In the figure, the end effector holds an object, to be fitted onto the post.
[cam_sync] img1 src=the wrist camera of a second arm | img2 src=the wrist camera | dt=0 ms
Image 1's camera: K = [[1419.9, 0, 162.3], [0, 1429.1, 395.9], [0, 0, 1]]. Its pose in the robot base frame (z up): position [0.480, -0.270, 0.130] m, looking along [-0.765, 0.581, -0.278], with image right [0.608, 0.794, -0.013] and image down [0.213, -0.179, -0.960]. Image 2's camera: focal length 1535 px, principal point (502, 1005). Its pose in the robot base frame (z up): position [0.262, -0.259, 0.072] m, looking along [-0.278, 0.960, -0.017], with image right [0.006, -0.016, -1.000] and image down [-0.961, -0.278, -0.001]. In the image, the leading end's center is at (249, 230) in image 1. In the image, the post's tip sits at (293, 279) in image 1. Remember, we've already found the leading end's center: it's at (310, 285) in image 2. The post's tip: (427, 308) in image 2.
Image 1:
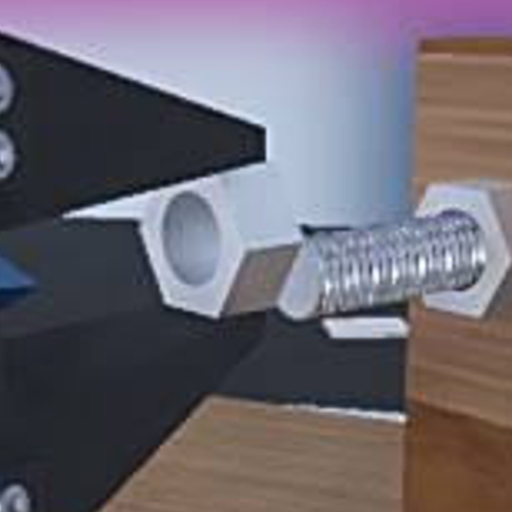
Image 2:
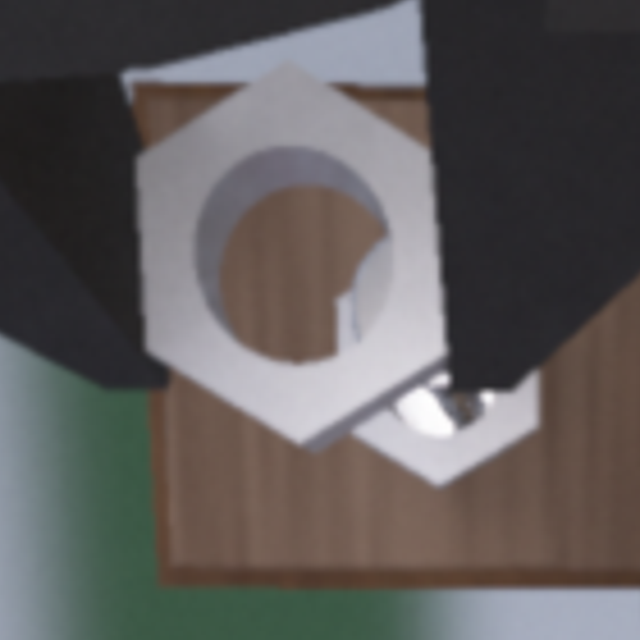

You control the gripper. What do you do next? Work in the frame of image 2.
Move the object 10.5 mm right. Then guide it straight on.
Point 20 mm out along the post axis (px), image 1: (211, 294)
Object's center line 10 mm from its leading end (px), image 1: (206, 236)
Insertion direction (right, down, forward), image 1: [0.79, -0.18, 0.58]
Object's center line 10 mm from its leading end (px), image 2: (298, 265)
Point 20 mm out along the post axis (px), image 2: (420, 271)
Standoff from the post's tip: 11.3 mm
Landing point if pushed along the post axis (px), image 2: (322, 304)
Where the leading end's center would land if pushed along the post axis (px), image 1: (295, 223)
